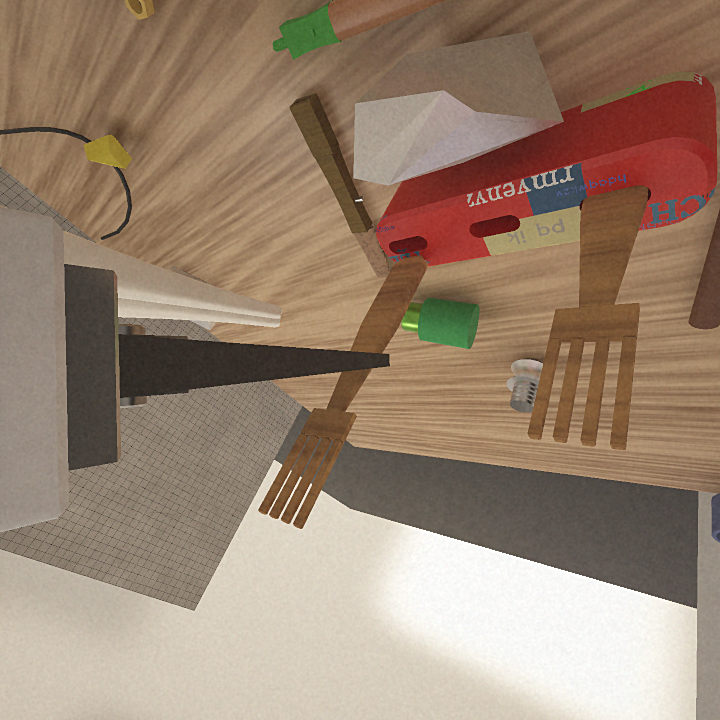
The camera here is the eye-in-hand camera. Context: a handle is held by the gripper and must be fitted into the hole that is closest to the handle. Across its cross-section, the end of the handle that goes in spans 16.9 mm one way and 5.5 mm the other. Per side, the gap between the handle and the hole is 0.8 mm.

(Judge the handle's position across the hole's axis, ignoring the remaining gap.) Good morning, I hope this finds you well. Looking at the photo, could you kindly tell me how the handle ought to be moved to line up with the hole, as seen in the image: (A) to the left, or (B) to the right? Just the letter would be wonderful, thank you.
A

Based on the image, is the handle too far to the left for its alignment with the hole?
No

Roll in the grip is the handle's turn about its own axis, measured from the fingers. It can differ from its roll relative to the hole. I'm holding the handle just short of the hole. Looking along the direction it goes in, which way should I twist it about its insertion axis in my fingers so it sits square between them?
Counterclockwise

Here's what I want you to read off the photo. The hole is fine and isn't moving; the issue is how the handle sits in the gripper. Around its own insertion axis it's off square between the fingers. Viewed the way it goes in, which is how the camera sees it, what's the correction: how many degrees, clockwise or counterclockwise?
3 degrees counterclockwise

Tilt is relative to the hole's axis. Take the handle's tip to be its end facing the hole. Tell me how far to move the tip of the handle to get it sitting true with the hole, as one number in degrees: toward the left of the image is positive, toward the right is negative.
2°

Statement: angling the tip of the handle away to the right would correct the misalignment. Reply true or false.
false

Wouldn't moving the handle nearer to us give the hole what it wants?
Yes

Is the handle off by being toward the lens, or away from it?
Away from the lens, 5.8 mm.

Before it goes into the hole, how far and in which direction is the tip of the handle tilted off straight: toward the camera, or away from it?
2° away from the camera

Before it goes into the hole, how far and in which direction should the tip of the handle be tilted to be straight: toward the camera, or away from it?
2° toward the camera

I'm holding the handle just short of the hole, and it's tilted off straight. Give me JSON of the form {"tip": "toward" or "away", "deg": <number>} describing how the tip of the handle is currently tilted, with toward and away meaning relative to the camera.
{"tip": "away", "deg": 2}
